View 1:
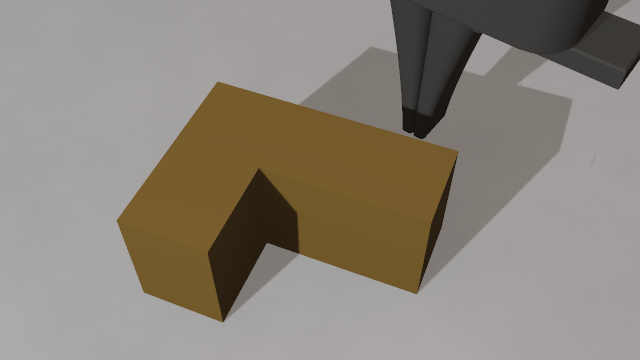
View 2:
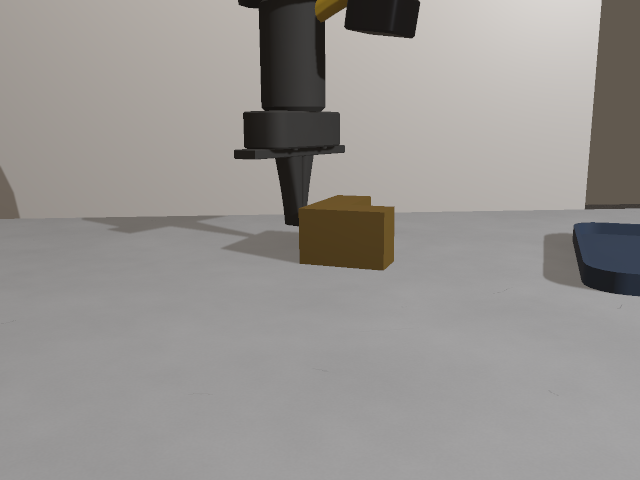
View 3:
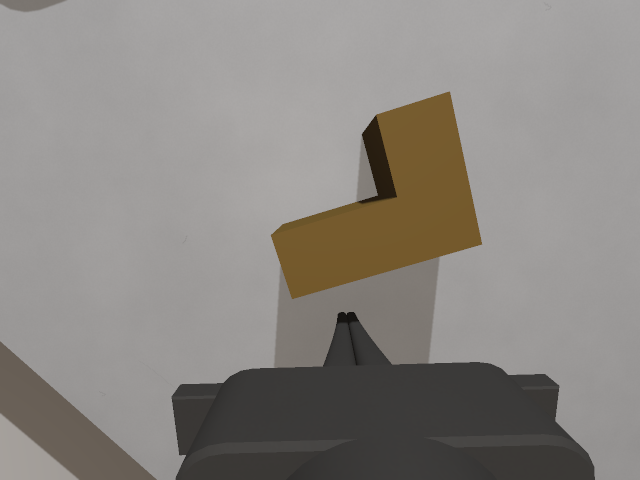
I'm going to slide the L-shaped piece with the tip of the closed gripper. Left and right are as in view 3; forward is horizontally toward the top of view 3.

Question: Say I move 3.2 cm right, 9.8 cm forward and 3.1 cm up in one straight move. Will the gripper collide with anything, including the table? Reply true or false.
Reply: true

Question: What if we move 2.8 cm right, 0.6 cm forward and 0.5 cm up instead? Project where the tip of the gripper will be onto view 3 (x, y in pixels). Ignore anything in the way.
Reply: (412, 319)
